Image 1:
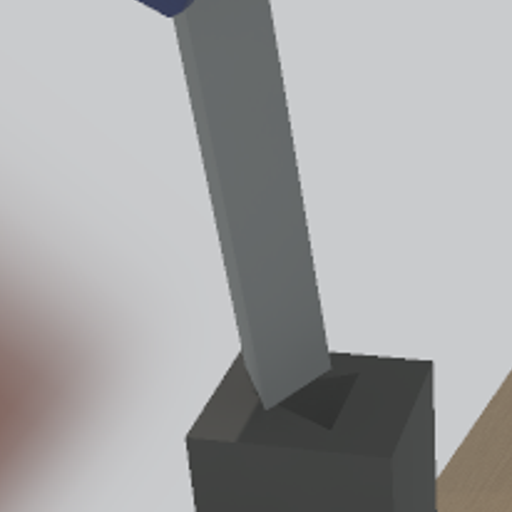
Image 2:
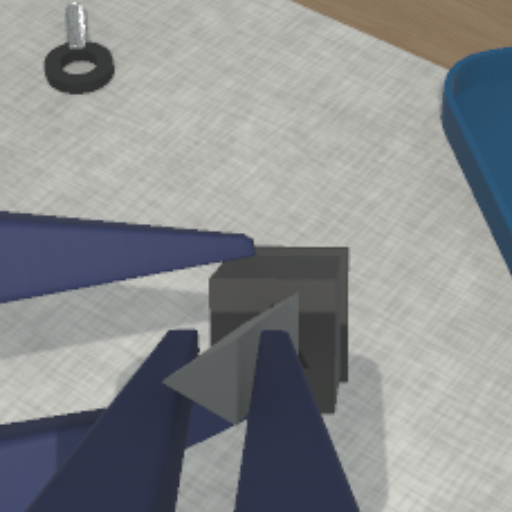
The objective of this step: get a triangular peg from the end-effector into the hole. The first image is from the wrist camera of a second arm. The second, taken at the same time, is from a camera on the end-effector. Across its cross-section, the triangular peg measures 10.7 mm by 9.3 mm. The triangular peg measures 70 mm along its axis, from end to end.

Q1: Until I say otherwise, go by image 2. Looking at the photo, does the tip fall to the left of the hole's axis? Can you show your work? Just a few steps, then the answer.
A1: Tip at (280, 323), hole at (272, 346)
Gap along the axis ≈ 0.9 mm
Pushed straight in, it lands at (280, 322)
Its miss has a component of 8.6 px right
Scale that way ≈ 5.79 px/mm
Offset = 8.6 / 5.79 = 1.5 mm
=> no

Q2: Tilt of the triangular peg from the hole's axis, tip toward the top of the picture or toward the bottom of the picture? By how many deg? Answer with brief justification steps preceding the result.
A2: Tip at (280, 323)
50 mm back along its center line: (235, 361)
If it were straight, that would be at (254, 387)
The difference has a component of 25.7 px toward the top of the picture
At about 7.21 px/mm, that's 25.7 / 7.21 = 3.6 mm
Its tail end leans asin(3.6 / 50) = 4° that way, so its tip points toward the bottom of the picture
=> down, 4°

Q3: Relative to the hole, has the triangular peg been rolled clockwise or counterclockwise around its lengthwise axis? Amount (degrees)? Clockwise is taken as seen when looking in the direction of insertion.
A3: clockwise, 29°

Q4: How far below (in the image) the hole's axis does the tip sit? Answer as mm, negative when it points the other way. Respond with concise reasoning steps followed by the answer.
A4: Tip at (280, 323), hole at (272, 346)
Gap along the axis ≈ 0.9 mm
Pushed straight in, it lands at (280, 322)
Its miss has a component of 24.5 px toward the top of the picture
Scale that way ≈ 5.7 px/mm
Offset = 24.5 / 5.7 = 4.3 mm
=> -4.3

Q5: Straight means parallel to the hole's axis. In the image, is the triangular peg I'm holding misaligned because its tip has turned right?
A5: Yes

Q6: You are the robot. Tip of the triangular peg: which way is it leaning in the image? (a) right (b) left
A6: a

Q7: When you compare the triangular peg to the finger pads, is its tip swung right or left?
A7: right
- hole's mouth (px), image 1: (313, 397)
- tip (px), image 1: (281, 381)
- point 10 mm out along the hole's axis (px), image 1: (307, 321)
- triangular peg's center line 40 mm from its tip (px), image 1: (216, 47)
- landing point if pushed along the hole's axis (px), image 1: (281, 388)

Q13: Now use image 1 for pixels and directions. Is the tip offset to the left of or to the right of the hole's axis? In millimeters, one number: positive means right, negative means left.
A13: -3.6

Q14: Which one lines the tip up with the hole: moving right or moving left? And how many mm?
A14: right, 3.6 mm

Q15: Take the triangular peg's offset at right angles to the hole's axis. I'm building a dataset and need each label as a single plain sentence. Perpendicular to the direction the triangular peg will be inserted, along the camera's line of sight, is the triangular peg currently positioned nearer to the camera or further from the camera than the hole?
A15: It is positioned further from the camera.

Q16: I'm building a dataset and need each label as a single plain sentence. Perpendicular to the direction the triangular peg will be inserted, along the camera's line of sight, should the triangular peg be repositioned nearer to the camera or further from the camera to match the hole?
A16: It should be repositioned nearer to the camera.
